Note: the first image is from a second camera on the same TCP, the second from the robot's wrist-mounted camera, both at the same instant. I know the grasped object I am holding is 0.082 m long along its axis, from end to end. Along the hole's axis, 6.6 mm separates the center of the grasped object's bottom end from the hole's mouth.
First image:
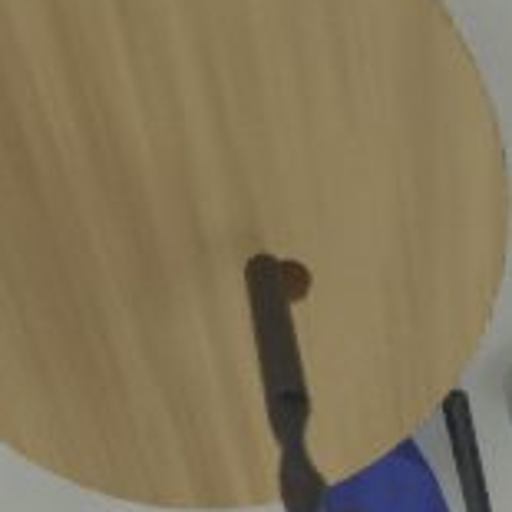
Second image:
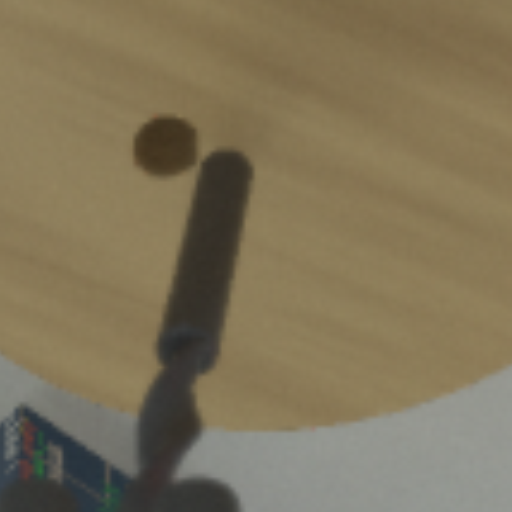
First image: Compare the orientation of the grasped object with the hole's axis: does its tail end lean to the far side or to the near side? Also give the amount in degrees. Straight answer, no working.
6° to the far side
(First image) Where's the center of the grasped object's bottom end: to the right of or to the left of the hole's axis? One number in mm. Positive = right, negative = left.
-4
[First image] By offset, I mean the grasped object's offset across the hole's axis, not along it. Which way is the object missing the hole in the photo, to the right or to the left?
It's missing it to the left.
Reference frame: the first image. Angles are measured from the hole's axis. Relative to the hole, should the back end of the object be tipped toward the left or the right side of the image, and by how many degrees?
Toward the left side, 8 degrees
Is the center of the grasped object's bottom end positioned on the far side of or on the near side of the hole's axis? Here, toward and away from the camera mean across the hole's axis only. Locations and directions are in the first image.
Near side
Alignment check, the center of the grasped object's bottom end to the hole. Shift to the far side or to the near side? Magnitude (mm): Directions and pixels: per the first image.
5 mm to the far side
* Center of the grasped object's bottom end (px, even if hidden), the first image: (262, 268)
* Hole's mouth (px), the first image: (288, 282)
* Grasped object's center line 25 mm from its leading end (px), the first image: (278, 356)
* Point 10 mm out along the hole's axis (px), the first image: (287, 308)
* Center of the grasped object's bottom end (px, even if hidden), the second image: (226, 170)
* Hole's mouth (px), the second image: (166, 148)
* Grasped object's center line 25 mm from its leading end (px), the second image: (200, 288)
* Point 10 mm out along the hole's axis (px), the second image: (168, 186)
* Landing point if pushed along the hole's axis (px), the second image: (223, 144)
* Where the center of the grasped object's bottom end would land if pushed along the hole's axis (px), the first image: (263, 252)
